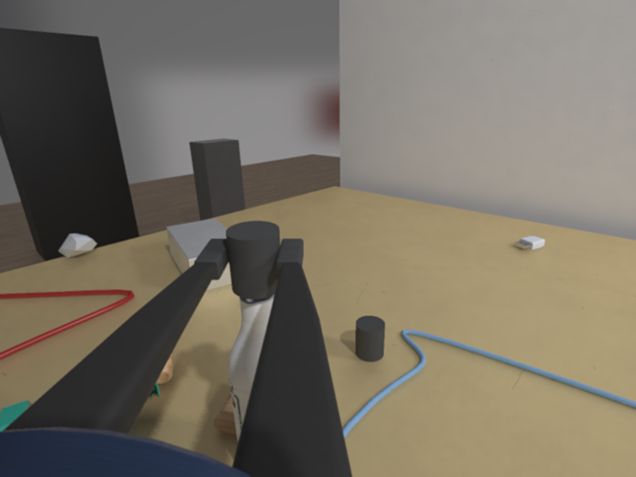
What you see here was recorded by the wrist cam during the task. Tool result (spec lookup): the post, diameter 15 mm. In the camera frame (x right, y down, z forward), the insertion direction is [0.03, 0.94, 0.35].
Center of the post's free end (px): (258, 294)
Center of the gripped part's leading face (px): (257, 286)
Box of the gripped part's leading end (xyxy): [232, 274, 282, 299]
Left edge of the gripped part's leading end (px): (232, 288)
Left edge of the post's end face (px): (239, 296)
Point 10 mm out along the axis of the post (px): (256, 272)
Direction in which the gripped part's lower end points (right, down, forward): [0.01, 0.92, 0.39]
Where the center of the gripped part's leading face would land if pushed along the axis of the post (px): (258, 296)
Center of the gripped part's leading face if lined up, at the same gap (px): (257, 284)

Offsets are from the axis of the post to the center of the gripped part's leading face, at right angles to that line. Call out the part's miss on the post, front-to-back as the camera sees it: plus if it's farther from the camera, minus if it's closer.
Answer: -1.5 mm

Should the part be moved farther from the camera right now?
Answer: Yes

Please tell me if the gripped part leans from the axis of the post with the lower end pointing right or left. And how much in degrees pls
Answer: Left, 1°

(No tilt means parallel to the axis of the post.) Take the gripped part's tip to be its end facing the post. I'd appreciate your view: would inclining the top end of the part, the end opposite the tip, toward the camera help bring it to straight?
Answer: No

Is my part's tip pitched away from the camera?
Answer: Yes.
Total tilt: 3°
